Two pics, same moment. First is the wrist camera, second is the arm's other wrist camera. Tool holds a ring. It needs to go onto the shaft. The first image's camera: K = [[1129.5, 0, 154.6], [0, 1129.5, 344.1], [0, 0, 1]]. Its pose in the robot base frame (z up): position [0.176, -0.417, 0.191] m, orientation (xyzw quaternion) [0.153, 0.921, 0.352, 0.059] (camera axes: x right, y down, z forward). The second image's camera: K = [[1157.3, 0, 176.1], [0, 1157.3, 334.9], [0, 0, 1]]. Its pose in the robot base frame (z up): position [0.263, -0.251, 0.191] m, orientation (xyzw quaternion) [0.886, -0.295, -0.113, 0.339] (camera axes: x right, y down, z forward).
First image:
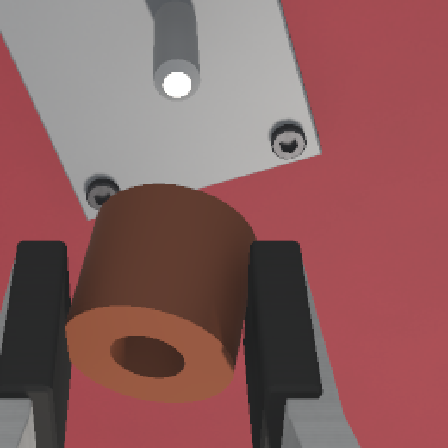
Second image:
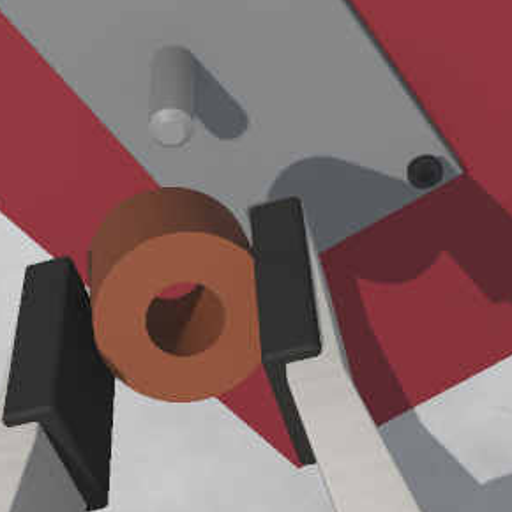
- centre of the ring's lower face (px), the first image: (176,237)
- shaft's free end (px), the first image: (177,84)
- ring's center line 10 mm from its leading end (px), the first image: (162,296)
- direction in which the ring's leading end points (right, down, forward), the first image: [0.20, -0.83, 0.52]
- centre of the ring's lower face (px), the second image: (169,265)
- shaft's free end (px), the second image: (171,133)
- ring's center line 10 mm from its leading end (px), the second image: (177,291)
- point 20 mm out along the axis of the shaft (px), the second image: (170,205)
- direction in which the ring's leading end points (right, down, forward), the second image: [-0.11, -0.39, 0.91]
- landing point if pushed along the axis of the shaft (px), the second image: (170,120)
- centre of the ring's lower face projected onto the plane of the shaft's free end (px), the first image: (173,98)
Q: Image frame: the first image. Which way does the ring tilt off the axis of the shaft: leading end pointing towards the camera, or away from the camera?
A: towards
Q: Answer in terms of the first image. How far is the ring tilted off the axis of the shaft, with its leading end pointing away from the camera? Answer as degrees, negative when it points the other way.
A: -16
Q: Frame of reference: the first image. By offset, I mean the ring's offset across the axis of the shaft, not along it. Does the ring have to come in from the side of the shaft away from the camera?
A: Yes
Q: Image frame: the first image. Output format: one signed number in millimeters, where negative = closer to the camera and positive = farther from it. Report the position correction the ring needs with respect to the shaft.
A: -2.3
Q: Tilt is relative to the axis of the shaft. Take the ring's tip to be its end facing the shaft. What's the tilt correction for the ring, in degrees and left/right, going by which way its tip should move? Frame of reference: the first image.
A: 12° left
